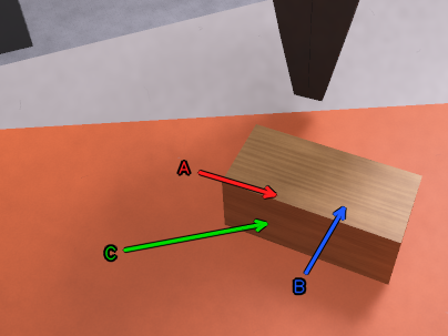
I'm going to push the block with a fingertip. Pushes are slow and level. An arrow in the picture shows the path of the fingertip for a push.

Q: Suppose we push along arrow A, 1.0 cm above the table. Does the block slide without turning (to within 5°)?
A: Yes
